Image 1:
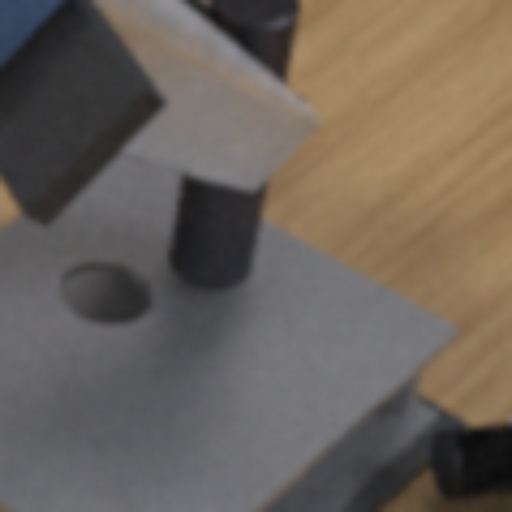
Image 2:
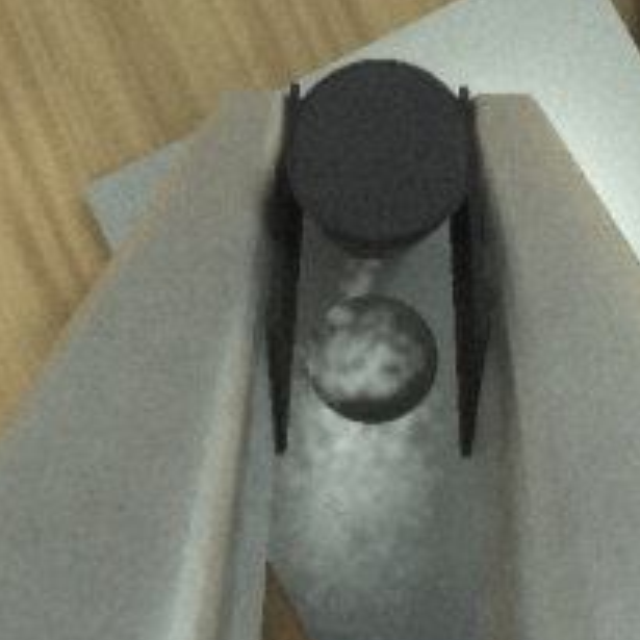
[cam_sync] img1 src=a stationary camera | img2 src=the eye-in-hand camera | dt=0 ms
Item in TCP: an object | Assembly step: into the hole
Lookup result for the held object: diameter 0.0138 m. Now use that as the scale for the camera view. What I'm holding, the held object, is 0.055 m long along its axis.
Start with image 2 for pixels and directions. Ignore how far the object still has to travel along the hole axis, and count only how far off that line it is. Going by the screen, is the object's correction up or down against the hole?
The correction is down on the screen.

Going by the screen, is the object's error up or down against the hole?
The error is up on the screen.
